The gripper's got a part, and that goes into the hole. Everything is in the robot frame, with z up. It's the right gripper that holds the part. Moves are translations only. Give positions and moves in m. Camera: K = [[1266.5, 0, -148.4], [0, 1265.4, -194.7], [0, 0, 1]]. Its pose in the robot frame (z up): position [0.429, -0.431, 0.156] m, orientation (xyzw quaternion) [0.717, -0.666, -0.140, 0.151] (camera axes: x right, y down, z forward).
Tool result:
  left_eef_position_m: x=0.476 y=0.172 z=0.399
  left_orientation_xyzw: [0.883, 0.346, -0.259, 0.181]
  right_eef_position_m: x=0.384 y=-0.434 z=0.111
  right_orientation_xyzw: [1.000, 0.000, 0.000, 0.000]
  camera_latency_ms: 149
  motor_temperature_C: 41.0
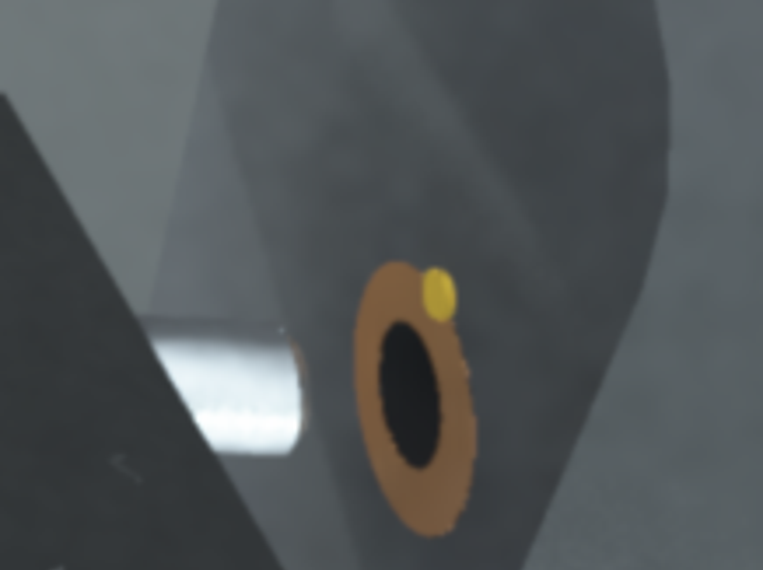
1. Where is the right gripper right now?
x=0.384 y=-0.434 z=0.111

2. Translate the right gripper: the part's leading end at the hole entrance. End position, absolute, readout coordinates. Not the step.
x=0.384 y=-0.439 z=0.111
